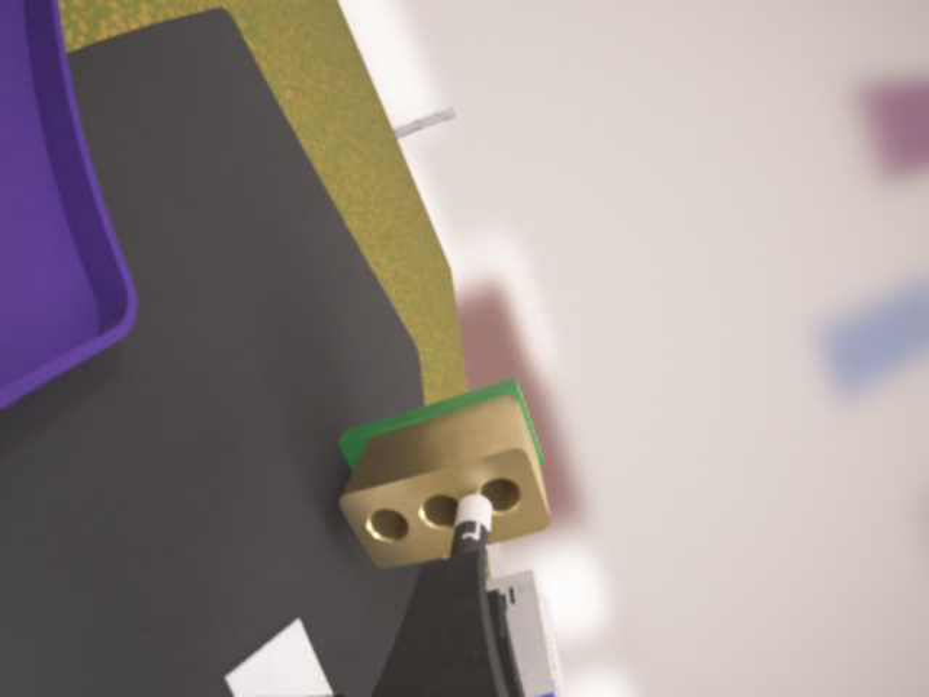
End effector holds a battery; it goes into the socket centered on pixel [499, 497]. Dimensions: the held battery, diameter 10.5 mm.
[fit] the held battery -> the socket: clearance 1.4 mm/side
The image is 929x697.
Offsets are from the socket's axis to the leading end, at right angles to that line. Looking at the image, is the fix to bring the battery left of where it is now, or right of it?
The fix is to bring it right.
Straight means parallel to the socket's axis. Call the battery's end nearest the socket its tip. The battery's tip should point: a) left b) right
a
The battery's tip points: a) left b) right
b
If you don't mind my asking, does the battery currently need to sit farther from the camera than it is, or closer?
closer
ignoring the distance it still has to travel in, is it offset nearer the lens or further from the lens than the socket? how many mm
further from the lens, 2.4 mm
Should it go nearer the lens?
Yes
